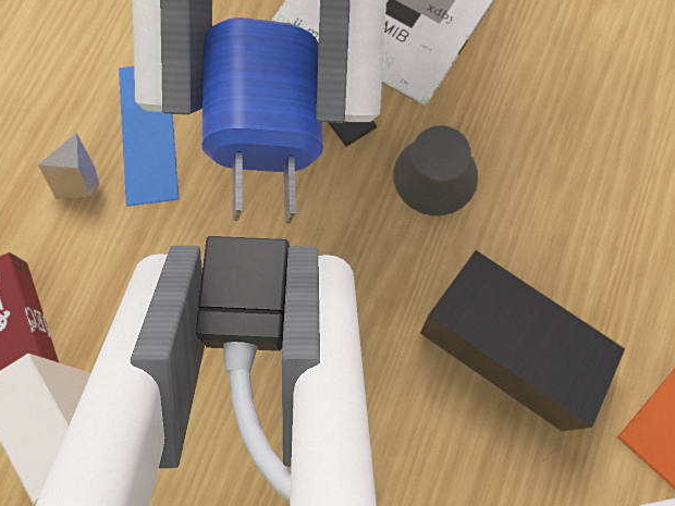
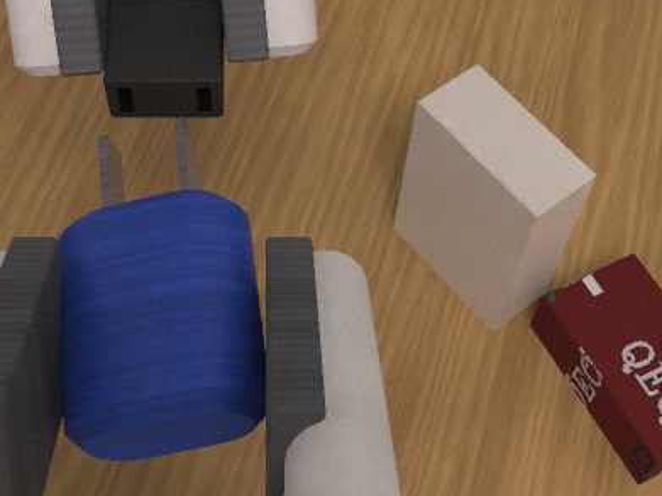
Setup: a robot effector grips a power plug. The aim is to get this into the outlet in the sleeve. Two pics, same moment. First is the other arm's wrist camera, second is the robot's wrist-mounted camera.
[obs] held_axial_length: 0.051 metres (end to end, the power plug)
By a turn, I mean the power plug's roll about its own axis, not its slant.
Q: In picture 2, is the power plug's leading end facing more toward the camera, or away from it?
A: Away

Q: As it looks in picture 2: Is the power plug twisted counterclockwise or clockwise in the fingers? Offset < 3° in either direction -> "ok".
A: Counterclockwise

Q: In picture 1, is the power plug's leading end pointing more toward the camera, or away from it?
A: Toward

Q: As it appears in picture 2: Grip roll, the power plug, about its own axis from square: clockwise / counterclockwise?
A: Counterclockwise
